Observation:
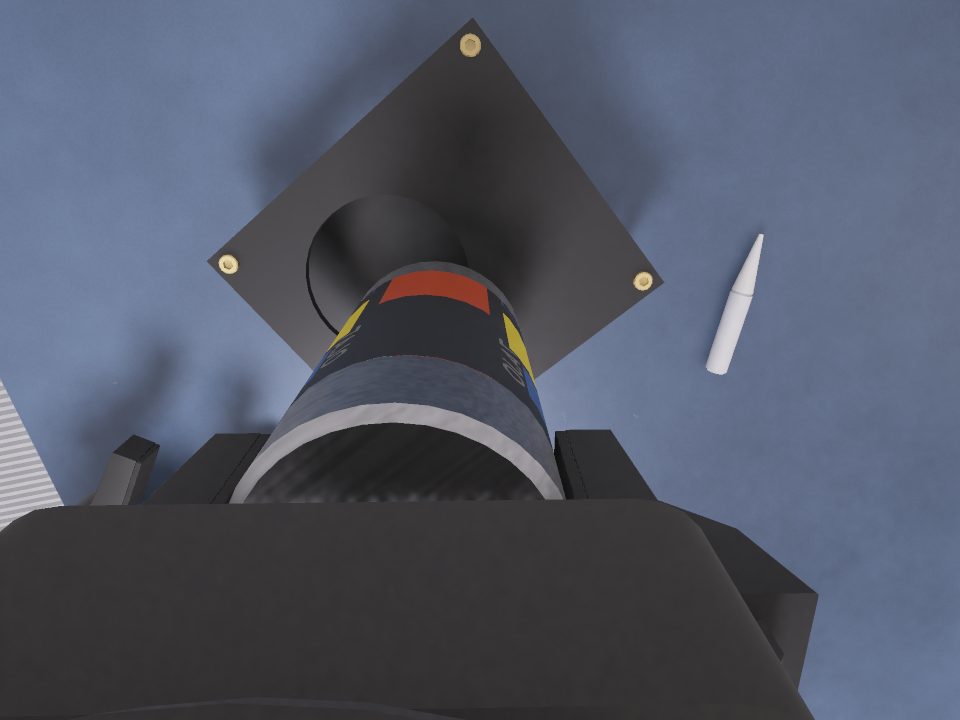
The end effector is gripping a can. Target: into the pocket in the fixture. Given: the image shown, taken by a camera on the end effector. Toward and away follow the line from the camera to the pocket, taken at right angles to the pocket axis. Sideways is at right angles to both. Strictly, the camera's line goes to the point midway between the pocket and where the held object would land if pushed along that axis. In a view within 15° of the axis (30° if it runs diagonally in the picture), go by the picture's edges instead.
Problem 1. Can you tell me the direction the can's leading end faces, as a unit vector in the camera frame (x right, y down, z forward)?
[-0.02, -0.33, 0.94]

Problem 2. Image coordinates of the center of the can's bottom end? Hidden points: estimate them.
[436, 344]

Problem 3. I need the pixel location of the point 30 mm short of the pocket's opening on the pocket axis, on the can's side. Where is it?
[375, 300]

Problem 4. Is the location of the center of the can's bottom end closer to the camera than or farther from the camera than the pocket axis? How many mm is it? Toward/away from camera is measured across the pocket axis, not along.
9.1 mm farther

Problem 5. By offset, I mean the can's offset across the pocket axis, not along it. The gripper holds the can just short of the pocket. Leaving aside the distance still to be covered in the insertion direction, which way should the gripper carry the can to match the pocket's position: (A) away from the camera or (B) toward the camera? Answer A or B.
B

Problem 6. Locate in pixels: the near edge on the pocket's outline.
[413, 200]

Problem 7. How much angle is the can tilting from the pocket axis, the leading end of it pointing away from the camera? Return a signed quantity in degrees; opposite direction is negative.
0

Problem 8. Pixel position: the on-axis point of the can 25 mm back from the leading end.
[431, 372]

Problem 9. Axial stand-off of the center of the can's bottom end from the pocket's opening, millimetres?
Hard to tell from nearly end-on: roughly 11 to 33 mm. A look from the side would help.

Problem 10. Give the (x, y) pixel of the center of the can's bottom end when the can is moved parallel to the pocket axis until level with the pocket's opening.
[439, 323]

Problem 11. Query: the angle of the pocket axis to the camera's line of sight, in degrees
14

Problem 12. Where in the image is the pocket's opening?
[388, 278]

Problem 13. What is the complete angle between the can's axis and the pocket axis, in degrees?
0
